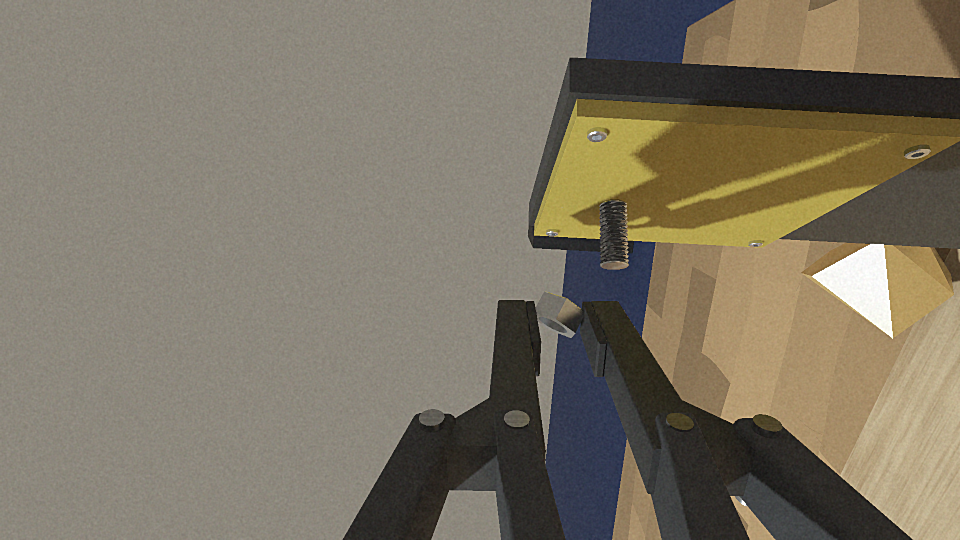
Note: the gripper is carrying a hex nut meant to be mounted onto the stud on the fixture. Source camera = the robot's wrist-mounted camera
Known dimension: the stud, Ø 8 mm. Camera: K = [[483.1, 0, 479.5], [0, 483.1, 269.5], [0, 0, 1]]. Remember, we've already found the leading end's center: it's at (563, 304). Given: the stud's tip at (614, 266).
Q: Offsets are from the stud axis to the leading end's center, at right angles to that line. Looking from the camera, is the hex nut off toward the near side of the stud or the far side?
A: Far side

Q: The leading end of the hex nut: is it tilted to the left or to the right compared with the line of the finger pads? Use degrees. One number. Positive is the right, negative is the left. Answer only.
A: 28

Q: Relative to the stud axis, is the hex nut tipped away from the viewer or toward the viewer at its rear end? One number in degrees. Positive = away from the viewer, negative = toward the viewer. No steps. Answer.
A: -8

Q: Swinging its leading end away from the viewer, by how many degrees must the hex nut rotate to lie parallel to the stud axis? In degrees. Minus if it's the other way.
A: -8

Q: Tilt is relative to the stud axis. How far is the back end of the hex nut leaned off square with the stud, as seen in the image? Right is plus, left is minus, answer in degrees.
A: -25°

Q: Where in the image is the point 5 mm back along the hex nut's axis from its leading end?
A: (555, 319)

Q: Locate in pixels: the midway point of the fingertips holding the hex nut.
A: (557, 316)

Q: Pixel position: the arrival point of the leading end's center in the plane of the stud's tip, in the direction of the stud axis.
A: (563, 268)

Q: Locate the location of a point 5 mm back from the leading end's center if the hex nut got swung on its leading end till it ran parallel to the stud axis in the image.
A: (563, 321)
